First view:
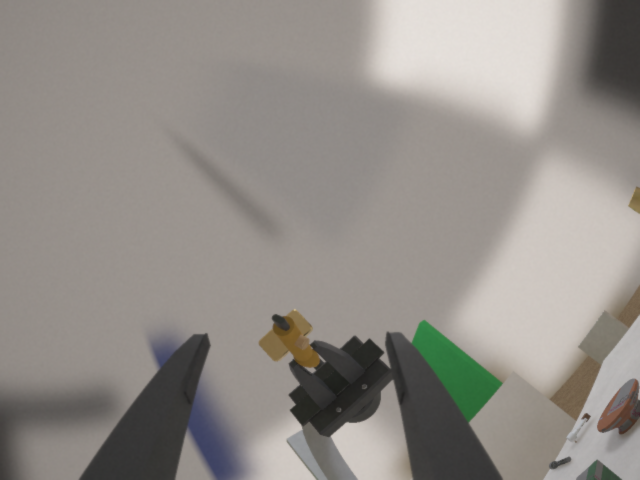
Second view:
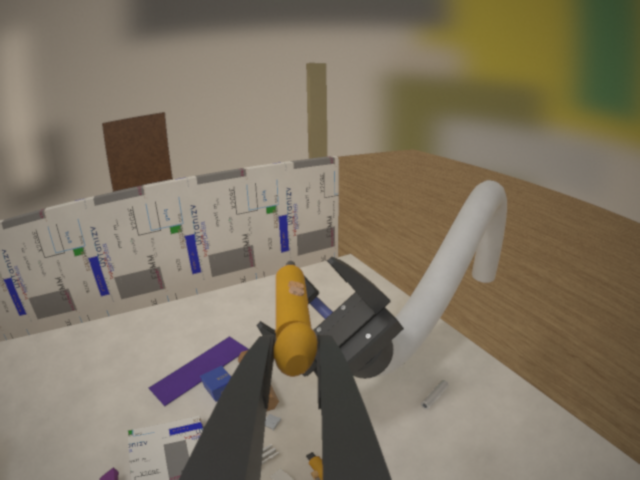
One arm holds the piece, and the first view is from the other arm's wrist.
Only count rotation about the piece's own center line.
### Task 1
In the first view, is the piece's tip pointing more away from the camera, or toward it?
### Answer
toward
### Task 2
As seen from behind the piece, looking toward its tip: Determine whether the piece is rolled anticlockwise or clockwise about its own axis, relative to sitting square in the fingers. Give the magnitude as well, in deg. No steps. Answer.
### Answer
19.9° clockwise
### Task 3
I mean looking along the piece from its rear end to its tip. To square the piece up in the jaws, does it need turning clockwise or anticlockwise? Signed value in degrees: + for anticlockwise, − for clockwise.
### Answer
19.9
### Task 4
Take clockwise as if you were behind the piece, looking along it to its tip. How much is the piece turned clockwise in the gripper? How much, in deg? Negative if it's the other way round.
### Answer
19.9
